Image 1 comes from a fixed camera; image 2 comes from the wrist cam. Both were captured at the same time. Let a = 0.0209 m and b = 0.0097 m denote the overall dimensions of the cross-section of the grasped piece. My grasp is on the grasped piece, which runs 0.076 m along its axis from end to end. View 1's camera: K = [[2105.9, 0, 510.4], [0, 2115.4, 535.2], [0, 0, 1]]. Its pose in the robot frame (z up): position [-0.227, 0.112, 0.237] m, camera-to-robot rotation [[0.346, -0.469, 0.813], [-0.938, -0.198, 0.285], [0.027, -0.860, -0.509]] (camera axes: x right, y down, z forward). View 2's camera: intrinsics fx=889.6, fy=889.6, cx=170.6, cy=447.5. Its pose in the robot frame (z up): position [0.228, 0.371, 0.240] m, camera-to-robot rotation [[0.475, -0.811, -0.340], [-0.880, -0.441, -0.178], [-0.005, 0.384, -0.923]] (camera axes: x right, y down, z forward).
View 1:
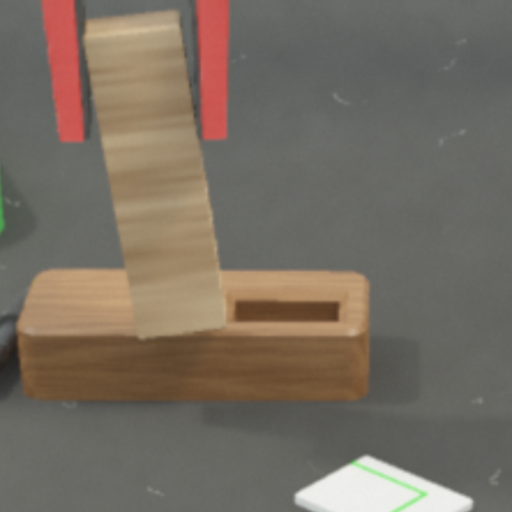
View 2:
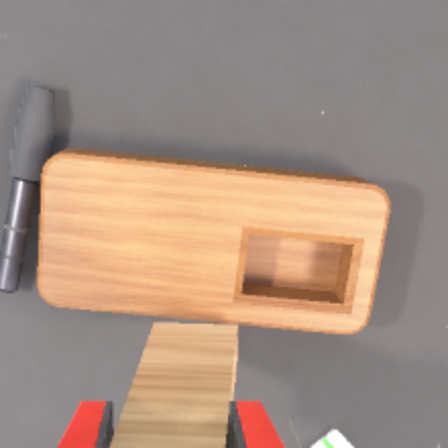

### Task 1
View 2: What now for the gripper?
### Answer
Swing the grasped piece's tail end 5.5° to the right and 4.5° toward the top of the picture, pivoting on its tip. Twist it 5.5° clockwise, as seen from its tail end. Shift the grasped piece 25 mm to the right and 17 mm toward the top of the picture. Then slide it straight in.
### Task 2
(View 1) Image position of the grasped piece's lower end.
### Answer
[182, 325]
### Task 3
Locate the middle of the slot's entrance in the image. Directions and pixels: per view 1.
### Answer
[286, 305]
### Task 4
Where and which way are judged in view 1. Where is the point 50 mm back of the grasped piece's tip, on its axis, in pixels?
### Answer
[149, 131]
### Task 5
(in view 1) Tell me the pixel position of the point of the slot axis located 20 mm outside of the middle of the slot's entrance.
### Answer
[283, 230]
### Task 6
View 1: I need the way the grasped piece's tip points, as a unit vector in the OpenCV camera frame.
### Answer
[0.06, 0.81, 0.59]
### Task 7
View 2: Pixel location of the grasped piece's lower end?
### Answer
[195, 341]
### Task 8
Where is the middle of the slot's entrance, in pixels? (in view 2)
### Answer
[298, 271]
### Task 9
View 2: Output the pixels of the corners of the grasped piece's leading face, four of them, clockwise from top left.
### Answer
[157, 324], [235, 326], [234, 357], [157, 355]
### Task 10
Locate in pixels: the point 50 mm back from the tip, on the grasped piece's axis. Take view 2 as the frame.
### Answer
[177, 427]
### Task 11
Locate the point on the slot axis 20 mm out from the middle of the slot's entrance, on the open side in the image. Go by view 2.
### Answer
[309, 288]
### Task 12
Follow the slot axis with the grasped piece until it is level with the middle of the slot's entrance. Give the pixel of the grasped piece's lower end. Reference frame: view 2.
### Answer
[195, 337]
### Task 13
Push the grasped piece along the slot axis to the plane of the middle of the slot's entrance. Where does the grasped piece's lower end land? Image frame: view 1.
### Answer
[183, 339]
